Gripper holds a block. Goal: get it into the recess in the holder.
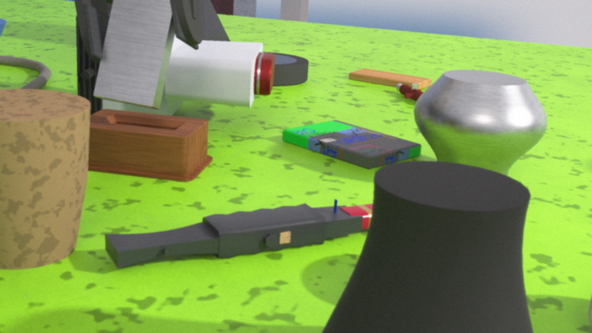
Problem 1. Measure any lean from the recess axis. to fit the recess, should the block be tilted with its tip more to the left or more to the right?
right
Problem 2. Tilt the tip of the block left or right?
Right
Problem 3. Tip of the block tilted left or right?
Left
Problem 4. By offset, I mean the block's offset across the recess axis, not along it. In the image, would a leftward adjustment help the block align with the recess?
No
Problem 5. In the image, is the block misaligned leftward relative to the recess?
Yes
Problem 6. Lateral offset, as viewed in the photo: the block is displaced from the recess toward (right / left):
Left
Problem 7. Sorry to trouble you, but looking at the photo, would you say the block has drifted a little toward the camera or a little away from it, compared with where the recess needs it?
toward
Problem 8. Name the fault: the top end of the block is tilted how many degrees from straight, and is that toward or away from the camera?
16 degrees away from the camera
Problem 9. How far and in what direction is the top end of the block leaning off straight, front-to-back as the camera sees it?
16° away from the camera
